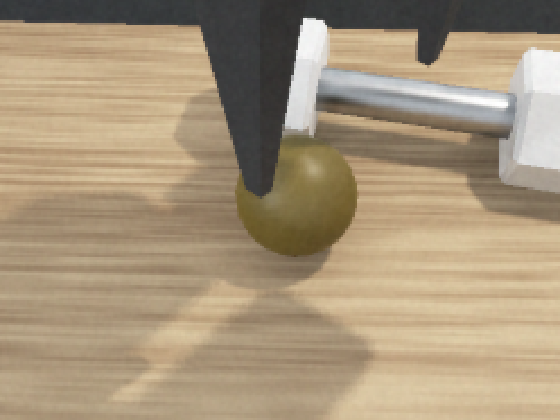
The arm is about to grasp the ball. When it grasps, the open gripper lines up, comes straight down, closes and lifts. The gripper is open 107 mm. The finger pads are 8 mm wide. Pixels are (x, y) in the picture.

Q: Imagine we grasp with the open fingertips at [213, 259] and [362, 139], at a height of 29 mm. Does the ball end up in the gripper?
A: Yes.
